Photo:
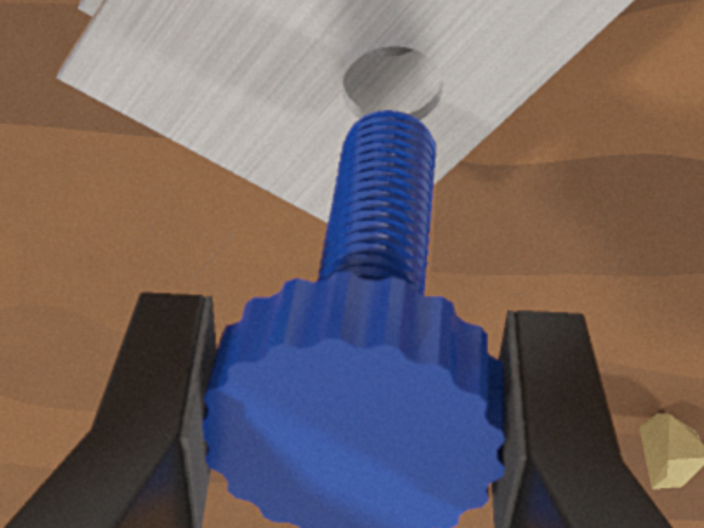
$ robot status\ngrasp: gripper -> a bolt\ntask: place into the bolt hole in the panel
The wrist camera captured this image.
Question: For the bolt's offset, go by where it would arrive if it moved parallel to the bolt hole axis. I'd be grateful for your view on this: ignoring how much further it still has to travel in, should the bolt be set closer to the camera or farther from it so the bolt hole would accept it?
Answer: closer

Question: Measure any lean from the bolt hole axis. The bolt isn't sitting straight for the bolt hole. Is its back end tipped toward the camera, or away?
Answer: Toward

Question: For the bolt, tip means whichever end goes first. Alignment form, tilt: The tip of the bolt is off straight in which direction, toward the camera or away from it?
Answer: The tip is off straight by 6° away from the camera.

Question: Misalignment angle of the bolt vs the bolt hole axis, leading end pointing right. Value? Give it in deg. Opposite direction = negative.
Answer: +5

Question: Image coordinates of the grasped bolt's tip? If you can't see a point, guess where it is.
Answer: (389, 147)

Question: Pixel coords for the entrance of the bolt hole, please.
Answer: (392, 88)

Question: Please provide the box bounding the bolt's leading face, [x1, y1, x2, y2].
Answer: [346, 110, 432, 182]

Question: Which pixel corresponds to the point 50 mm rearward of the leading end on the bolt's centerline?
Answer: (361, 355)

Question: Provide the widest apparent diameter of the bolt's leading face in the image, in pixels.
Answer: 86 px

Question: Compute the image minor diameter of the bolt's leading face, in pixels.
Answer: 71 px

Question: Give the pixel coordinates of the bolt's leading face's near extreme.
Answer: (389, 110)

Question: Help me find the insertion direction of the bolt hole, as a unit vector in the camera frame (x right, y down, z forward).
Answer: [0.07, -0.74, 0.67]

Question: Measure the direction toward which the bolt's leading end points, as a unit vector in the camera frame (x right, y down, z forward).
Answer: [0.16, -0.66, 0.73]

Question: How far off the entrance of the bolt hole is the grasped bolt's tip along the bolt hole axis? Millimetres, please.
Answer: 9 mm

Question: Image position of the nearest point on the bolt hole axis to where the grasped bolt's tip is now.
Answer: (393, 122)

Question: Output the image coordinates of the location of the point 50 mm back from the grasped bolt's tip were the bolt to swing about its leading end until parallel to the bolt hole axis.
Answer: (394, 382)

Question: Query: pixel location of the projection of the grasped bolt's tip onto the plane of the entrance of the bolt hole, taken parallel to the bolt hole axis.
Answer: (388, 113)
